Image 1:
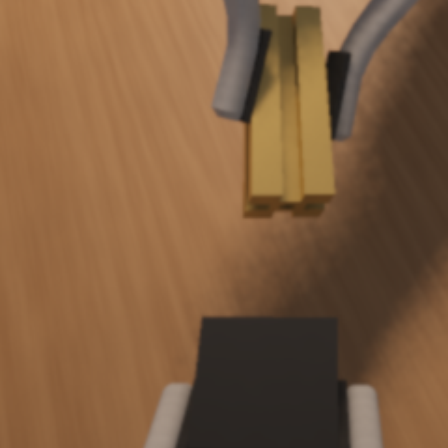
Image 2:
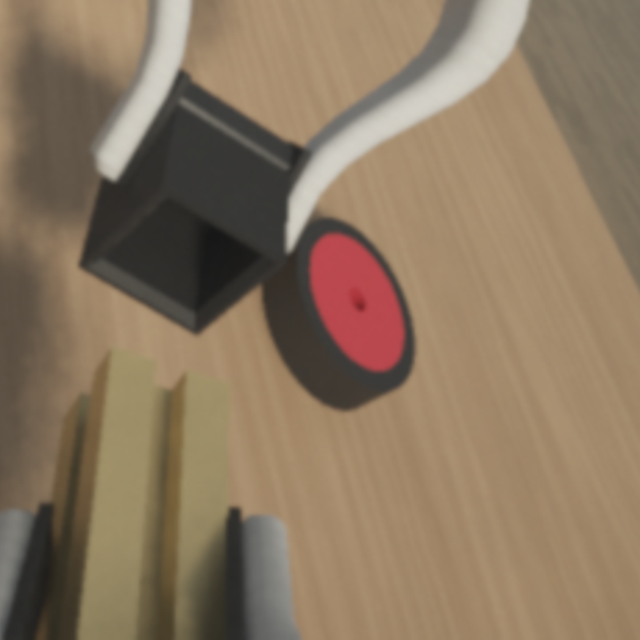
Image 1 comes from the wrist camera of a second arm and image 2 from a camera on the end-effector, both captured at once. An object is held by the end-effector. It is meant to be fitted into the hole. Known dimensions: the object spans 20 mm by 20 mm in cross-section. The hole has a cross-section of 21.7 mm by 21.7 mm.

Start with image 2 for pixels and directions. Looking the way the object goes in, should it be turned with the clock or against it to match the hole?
With it
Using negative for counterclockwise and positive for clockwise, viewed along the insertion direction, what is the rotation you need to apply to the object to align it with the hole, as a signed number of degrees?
+11°
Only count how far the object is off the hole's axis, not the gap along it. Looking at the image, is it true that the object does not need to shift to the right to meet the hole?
No
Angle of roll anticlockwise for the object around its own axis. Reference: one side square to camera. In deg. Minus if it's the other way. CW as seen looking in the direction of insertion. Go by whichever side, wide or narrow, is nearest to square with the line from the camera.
-21
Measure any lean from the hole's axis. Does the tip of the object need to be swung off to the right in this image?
Yes.
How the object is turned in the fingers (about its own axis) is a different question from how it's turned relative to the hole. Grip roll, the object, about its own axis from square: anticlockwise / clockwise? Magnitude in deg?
clockwise, 25 degrees
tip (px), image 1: (287, 206)
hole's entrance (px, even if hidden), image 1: (272, 329)
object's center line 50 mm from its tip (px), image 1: (281, 27)
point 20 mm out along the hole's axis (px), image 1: (277, 232)
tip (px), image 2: (145, 400)
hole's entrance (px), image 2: (180, 265)
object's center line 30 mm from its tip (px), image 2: (126, 625)
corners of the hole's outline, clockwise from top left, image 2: (99, 266), (166, 204), (263, 263), (193, 321)
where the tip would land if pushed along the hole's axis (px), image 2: (168, 261)
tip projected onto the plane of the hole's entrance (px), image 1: (282, 330)
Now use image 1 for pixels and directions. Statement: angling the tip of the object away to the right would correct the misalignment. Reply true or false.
false
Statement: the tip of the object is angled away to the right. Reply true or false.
true
